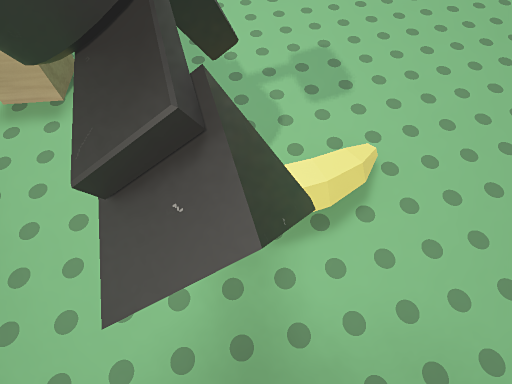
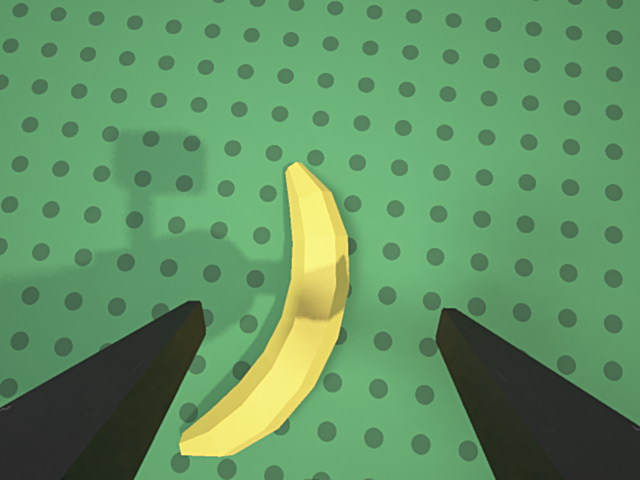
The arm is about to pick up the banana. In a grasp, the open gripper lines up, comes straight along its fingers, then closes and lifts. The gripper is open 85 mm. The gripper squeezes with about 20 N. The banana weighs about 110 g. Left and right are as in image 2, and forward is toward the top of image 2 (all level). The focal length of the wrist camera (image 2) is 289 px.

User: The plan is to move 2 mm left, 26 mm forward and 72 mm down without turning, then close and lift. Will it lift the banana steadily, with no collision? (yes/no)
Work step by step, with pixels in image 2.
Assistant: Open fingertips: (250, 257) and (387, 261)
Their height above the table: 9 mm
Way in: clear.
The fingers overlap it by 28 mm from their tips.
Width at the pads: 33 mm
Once gripped, the pads press on it head-on.
Weight: about 110 g
Center of mass: (292, 320)
The pads can hold that.
Answer: yes

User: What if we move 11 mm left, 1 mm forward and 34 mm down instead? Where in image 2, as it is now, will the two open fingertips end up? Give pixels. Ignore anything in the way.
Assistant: (209, 305) and (385, 310)

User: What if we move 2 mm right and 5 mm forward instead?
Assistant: (210, 302) and (443, 309)

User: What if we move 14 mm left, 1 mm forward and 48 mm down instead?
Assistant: (214, 301) and (375, 306)

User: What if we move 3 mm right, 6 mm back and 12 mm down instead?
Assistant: (221, 328) and (433, 334)

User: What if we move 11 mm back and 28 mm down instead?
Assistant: (227, 331) and (415, 337)

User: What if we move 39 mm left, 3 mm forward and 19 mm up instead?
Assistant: (50, 316) and (332, 324)

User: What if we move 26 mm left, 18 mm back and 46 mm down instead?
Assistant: (187, 339) and (352, 344)
